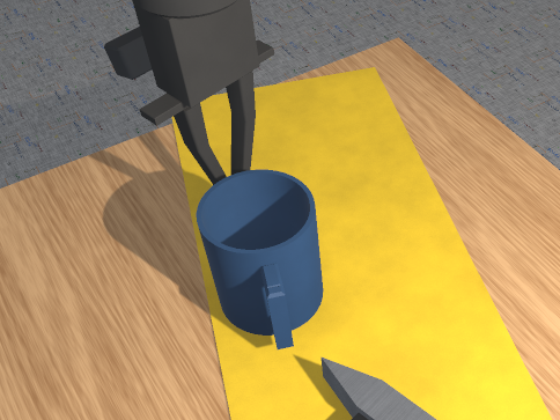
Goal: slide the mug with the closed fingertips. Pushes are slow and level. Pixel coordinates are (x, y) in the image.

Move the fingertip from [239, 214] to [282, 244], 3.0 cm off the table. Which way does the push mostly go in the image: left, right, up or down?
right

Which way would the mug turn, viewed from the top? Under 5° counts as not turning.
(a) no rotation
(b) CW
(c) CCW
b
